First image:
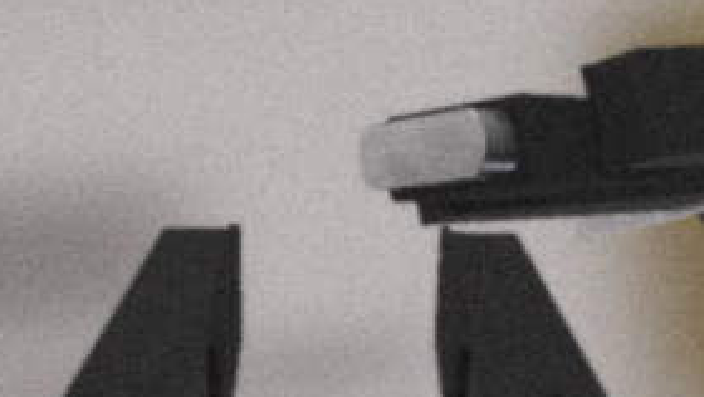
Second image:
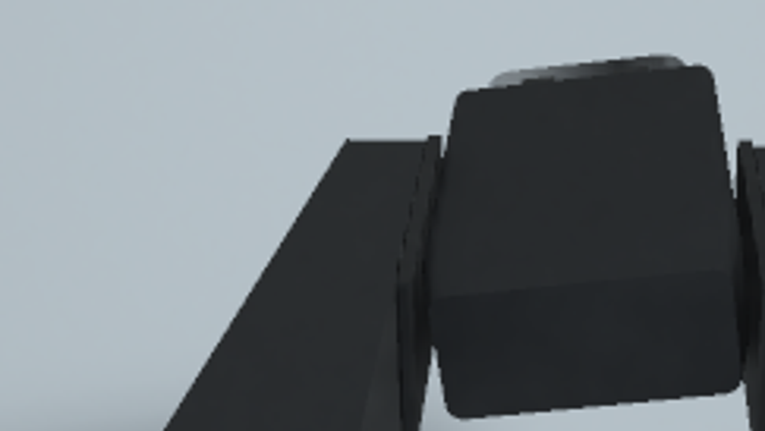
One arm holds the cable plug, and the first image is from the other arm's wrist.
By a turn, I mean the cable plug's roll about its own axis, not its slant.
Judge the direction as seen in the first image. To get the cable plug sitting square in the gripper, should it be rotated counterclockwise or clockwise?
counterclockwise
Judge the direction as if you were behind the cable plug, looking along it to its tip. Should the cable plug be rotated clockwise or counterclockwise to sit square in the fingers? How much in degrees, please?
clockwise, 8°
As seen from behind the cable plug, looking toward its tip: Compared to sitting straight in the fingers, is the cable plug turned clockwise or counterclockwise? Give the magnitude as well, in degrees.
counterclockwise, 8°
